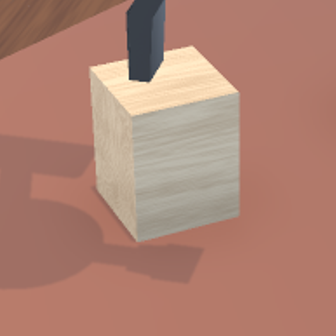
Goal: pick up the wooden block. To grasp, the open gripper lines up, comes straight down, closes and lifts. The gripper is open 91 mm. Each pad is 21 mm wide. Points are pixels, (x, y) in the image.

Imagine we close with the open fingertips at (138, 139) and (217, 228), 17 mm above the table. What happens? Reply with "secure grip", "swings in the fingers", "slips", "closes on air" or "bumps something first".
secure grip
